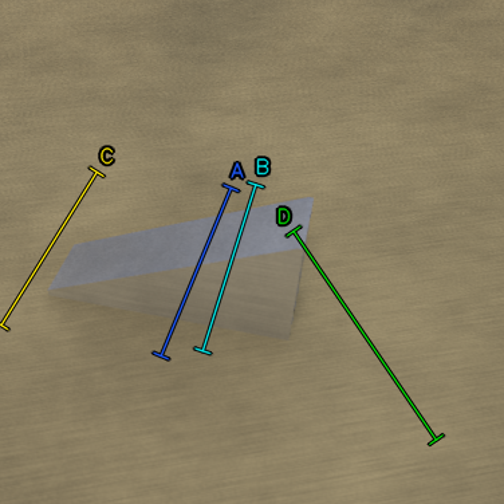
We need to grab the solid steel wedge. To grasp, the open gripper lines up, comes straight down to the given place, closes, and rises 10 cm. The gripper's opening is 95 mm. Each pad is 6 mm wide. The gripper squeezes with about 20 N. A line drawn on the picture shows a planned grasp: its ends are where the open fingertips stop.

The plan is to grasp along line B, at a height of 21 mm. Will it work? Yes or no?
Yes
